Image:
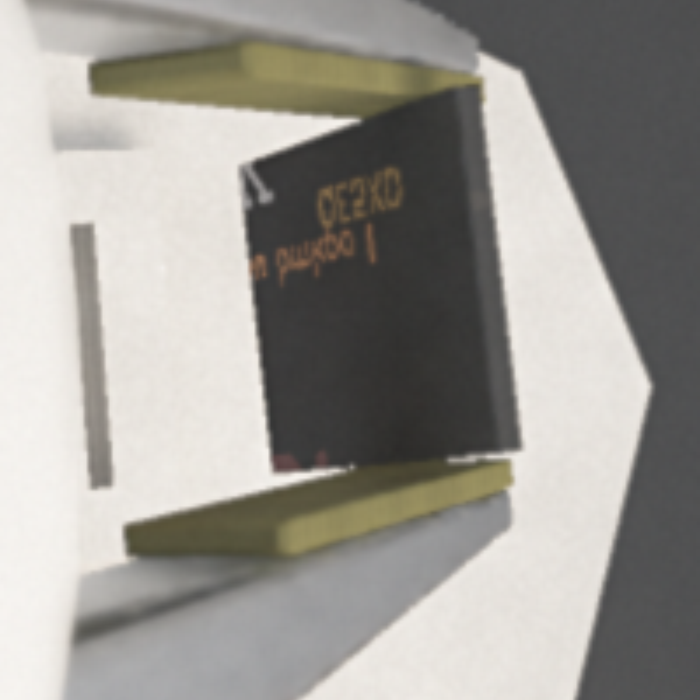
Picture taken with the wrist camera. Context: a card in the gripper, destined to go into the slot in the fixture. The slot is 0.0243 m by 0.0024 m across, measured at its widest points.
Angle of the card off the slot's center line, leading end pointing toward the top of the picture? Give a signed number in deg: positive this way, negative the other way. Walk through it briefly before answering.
Leading end at (265, 319)
30 mm back along its center line: (473, 271)
If it were straight, that would be at (478, 307)
The difference has a component of 35.7 px toward the top of the picture
At about 15.31 px/mm, that's 35.7 / 15.31 = 2.3 mm
Its tail end leans asin(2.3 / 30) = 4° that way, so its leading end points toward the bottom of the picture
=> -4

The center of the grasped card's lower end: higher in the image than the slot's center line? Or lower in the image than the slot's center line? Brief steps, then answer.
Leading end at (265, 319), slot at (91, 355)
Gap along the axis ≈ 34.5 mm
Pushed straight in, it lands at (90, 328)
Its miss has a component of 26.8 px toward the top of the picture
Scale that way ≈ 10.98 px/mm
Offset = 26.8 / 10.98 = 2.4 mm
=> higher
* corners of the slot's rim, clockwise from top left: (69, 222), (94, 221), (114, 487), (89, 490)
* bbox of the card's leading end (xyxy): [236, 165, 294, 475]
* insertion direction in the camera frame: [-0.57, 0.03, 0.82]
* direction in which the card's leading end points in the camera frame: [-0.56, 0.11, 0.82]
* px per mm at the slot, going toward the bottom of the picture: 11.0
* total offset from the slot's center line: 2.4 mm
